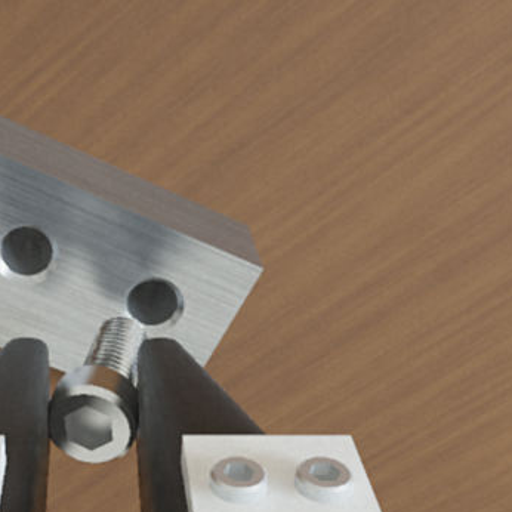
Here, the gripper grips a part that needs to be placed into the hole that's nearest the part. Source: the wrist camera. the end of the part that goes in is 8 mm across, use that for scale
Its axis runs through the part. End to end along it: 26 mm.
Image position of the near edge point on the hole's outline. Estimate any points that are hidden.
(150, 282)
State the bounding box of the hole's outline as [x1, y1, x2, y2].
[126, 282, 178, 328]
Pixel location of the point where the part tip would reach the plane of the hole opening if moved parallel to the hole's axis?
(121, 308)
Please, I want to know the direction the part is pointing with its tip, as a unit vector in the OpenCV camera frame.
[0.20, -0.55, 0.81]
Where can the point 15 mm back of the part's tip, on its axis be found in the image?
(104, 386)
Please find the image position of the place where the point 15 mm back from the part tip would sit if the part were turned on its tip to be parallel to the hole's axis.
(125, 389)
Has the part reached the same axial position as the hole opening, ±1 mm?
no
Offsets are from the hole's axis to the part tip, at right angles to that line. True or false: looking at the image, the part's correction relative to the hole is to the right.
True
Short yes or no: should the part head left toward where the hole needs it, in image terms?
No
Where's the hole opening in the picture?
(152, 306)
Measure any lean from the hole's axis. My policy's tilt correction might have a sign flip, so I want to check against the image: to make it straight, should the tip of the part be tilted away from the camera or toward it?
The tip should be tilted toward the camera.
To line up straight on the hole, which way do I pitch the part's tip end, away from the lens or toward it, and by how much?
Toward the lens, 3°
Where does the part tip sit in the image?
(122, 336)
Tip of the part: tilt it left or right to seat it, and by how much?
Left by 11°
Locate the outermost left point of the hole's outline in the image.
(126, 308)
